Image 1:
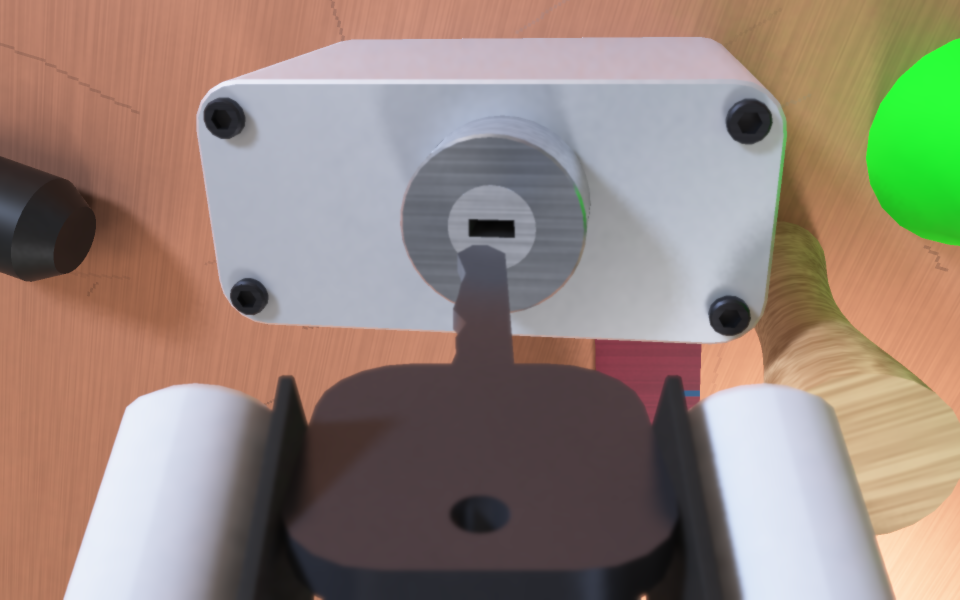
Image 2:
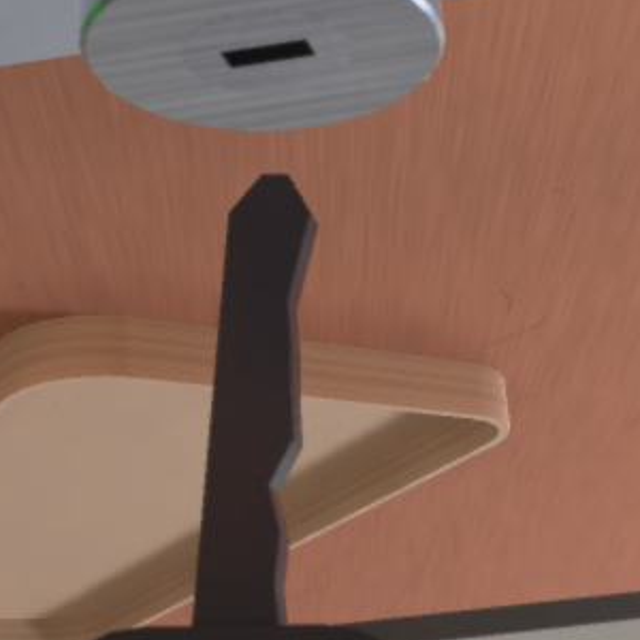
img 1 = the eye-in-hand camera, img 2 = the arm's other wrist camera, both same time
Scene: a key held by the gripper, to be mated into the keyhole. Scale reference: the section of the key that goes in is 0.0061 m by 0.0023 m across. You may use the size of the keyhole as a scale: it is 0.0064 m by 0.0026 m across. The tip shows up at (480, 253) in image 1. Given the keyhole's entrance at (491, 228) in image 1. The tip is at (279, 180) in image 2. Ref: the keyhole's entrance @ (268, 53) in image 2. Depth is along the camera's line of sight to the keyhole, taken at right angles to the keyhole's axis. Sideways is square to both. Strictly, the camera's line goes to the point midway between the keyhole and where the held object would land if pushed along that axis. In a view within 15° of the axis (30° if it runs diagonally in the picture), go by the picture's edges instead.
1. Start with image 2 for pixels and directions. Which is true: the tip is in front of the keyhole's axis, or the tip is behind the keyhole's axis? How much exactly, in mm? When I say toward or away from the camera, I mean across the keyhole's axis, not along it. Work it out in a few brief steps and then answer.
Image 2: tip at (279, 180), keyhole at (268, 53)
Image 1: tip at (480, 253), keyhole at (491, 228)
Let g be the gap along the axis, d the offset away from image 2's camera, and s the offset to the right in image 2
s ≈ 0.0 mm
In image 2 it looks 9.0 mm out along the axis: 0.87 g + 0.49 d = 9.0
In image 1 it looks 3.5 mm out along the axis: 0.34 g - 0.93 d + 0.15 s = 3.5
Solving: g = 10.3 mm, d = 0.0 mm
Final answer: 0.0 mm
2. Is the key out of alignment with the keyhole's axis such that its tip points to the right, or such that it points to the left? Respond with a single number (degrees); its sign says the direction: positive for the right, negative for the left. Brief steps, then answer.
Tip at (279, 180)
30 mm back along its center line: (246, 588)
If it were straight, that would be at (315, 583)
The difference has a component of 69.7 px to the left
At about 15.49 px/mm, that's 69.7 / 15.49 = 4.5 mm
Its tail end leans asin(4.5 / 30) = 9° that way, so its tip points to the right
Final answer: 9
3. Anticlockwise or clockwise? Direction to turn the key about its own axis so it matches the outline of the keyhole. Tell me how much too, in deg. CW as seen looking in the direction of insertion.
1° anticlockwise
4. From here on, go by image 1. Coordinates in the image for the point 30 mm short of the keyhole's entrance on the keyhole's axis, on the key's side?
(450, 317)
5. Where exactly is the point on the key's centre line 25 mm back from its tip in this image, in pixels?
(480, 341)
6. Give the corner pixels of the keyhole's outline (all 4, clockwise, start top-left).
(468, 218), (514, 220), (514, 238), (468, 236)
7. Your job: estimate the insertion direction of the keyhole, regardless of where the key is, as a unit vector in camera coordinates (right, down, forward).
[0.15, -0.38, 0.91]
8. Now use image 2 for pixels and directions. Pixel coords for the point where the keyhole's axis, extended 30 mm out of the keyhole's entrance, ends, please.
(302, 438)
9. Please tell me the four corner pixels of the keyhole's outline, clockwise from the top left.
(219, 51), (305, 38), (316, 54), (230, 68)
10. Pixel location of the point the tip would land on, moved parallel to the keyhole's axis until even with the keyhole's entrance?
(268, 53)
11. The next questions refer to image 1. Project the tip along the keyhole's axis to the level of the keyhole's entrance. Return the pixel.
(491, 228)
